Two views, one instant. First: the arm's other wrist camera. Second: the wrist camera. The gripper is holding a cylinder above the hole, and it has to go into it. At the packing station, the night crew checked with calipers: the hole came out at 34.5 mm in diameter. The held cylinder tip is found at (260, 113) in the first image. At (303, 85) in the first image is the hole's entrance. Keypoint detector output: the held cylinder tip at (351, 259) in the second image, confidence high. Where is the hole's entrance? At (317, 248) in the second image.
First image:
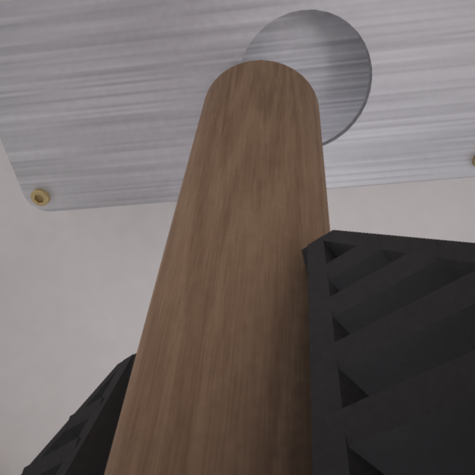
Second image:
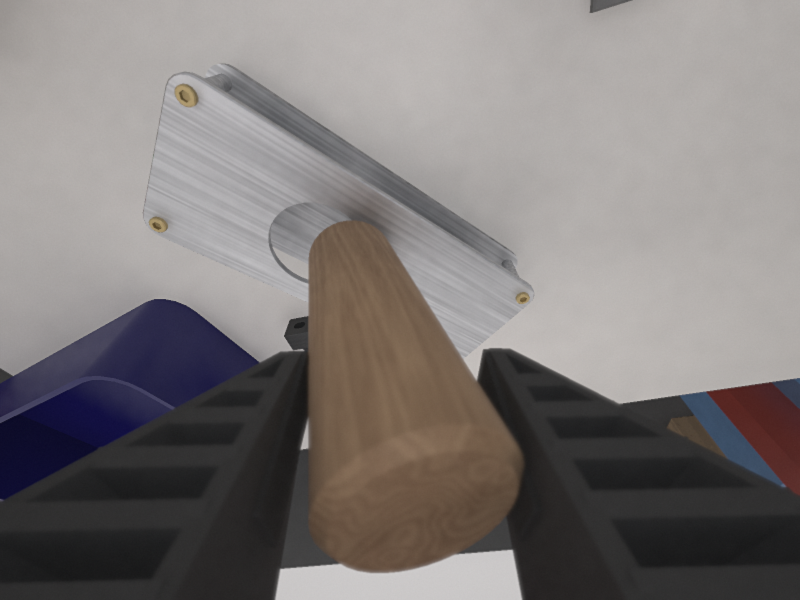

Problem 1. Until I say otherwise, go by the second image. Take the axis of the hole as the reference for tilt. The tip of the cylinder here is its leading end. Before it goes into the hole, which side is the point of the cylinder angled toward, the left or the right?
It's angled toward the left.
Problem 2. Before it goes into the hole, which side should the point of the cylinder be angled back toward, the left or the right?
It should be angled back toward the right.
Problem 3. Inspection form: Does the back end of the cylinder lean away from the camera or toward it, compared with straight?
The back end leans 14° toward the camera.
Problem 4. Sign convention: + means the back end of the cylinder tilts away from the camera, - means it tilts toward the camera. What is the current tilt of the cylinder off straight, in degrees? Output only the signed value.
-14
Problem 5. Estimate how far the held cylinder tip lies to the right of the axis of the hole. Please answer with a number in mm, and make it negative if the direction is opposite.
12.4
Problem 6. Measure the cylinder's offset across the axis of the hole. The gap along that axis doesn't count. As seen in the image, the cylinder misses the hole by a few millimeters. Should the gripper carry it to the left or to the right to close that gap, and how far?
To the left, 12.4 mm
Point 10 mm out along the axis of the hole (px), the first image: (308, 94)
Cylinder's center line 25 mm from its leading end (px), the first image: (255, 174)
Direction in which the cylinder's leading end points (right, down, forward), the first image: [0.08, -0.74, 0.67]
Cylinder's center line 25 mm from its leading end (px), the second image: (360, 291)
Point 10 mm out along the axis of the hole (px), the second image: (312, 263)
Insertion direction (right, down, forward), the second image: [-0.01, -0.64, 0.77]
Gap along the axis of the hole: 4.0 mm
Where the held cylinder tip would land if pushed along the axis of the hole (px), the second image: (352, 253)
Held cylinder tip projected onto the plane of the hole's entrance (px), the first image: (260, 109)
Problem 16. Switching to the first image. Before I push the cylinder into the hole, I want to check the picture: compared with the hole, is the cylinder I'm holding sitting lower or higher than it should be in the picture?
lower
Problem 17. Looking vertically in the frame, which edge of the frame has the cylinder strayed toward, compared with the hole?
The bottom edge
